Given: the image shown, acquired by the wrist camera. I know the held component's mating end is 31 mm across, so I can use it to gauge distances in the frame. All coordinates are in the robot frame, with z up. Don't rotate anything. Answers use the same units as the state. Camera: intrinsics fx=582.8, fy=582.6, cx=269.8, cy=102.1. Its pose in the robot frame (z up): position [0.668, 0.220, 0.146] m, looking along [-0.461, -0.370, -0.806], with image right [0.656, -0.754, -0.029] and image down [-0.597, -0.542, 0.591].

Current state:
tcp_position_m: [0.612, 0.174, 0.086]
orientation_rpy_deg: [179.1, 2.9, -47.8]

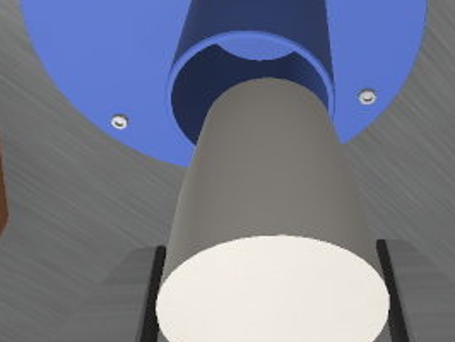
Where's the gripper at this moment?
[0.612, 0.174, 0.086]
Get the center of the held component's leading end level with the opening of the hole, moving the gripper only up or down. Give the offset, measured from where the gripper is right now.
[0.000, 0.000, -0.002]
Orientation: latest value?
[179.1, 2.9, -47.8]
